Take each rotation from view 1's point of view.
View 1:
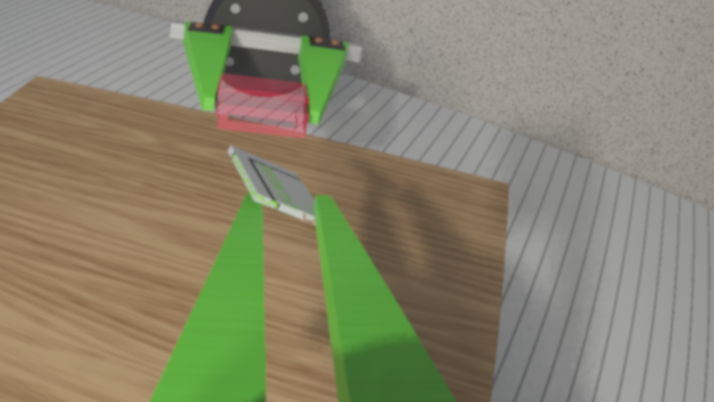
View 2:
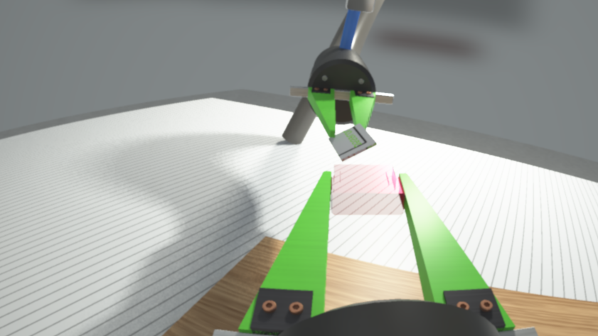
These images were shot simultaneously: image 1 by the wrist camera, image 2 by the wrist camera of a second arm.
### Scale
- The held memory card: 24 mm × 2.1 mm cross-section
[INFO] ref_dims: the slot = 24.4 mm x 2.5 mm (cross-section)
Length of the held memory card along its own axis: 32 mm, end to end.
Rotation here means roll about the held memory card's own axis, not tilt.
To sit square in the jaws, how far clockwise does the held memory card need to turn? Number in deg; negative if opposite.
-26.8
